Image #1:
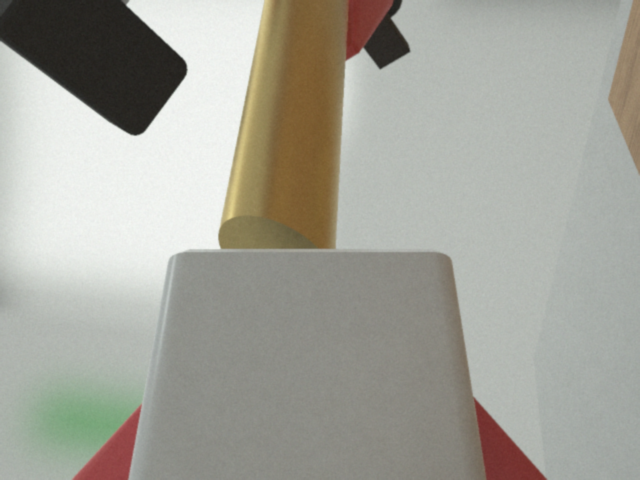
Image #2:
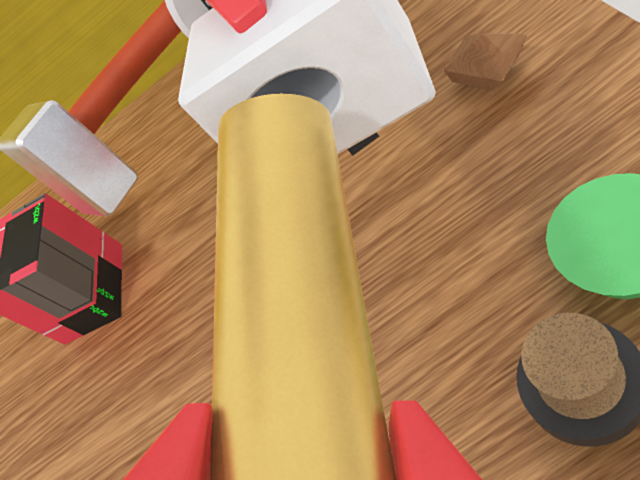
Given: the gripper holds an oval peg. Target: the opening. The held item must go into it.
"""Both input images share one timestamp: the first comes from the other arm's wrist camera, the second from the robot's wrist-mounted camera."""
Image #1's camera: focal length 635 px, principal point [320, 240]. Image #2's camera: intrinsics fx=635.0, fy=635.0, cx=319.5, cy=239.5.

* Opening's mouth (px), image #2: [290, 109]
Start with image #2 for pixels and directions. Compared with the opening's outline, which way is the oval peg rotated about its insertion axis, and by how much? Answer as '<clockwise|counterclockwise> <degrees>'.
clockwise 30
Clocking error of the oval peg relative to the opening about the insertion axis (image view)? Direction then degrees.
CW 30 deg
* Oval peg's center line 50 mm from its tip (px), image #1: [299, 83]
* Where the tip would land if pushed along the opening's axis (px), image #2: [274, 98]
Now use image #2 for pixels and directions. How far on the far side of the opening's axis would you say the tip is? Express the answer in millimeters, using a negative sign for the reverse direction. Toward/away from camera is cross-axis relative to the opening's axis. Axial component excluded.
-3.5
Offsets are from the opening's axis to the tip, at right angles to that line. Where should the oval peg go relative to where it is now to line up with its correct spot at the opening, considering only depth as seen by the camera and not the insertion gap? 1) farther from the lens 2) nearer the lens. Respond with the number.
1
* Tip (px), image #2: [274, 124]
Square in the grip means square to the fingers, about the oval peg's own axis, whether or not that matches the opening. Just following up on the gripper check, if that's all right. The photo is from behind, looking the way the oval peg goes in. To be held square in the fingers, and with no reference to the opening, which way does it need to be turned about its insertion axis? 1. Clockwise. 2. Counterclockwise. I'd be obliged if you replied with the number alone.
1
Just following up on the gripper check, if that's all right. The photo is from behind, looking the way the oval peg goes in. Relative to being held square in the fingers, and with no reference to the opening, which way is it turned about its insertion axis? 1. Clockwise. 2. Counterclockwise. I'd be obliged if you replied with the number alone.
2
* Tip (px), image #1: [278, 261]
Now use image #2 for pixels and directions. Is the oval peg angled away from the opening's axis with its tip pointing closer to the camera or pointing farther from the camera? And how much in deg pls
Closer, 3°
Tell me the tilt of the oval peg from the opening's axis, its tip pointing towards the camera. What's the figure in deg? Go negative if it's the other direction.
3
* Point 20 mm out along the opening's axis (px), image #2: [293, 155]
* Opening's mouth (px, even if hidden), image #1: [306, 323]
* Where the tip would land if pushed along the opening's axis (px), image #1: [275, 319]
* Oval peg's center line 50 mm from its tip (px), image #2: [287, 281]
